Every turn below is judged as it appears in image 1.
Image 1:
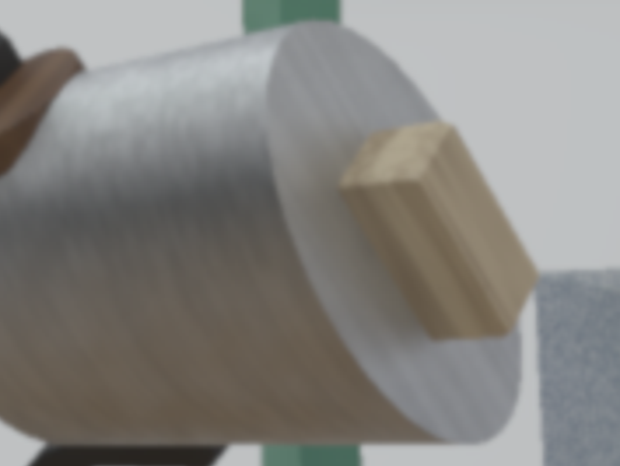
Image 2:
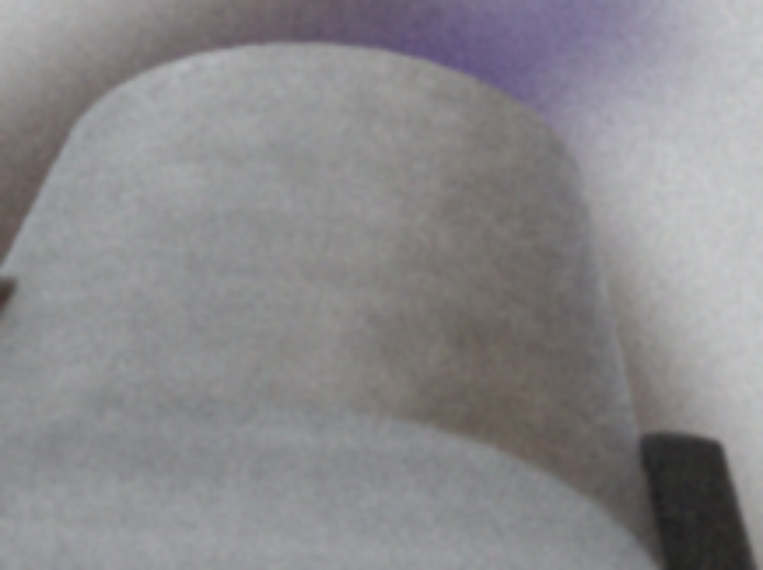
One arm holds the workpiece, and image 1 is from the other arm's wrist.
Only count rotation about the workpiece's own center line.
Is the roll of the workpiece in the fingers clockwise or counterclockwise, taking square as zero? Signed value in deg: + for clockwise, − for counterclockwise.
-4
